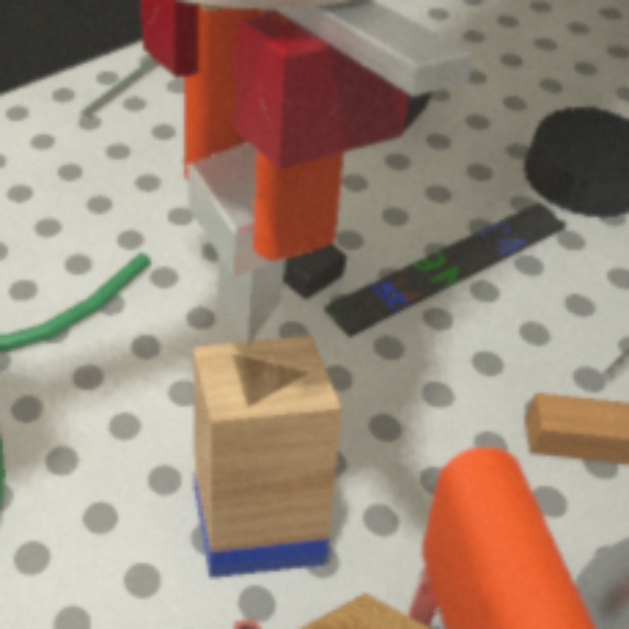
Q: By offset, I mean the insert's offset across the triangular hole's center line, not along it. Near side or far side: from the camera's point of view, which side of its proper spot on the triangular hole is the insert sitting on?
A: Far side
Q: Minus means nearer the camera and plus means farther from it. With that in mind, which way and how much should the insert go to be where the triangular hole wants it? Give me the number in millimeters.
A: -20.5 mm
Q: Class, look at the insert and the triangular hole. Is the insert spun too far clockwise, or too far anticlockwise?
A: anticlockwise
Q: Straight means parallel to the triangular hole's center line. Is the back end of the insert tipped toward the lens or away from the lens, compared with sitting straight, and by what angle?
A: Toward the lens, 19°
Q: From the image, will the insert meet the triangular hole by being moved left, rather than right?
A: No
